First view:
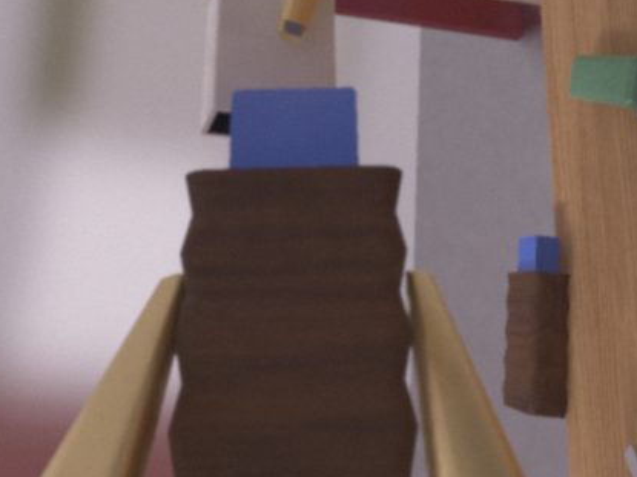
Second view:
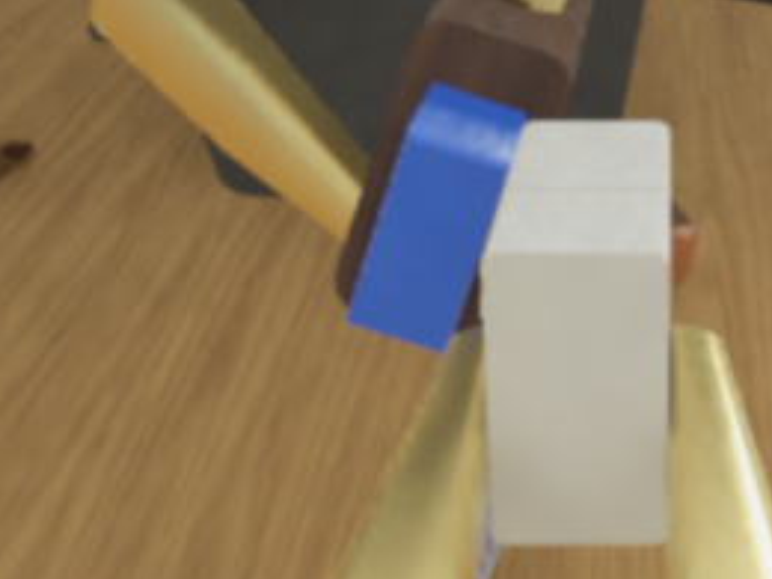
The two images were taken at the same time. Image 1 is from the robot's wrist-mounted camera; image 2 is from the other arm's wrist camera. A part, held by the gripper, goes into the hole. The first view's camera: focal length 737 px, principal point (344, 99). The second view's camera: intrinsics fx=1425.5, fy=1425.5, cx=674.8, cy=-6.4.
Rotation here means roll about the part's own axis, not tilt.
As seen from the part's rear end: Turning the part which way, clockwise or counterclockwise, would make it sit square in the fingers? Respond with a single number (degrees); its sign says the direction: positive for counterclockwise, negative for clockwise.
0

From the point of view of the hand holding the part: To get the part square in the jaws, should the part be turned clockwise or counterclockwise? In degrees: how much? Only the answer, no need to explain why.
0°
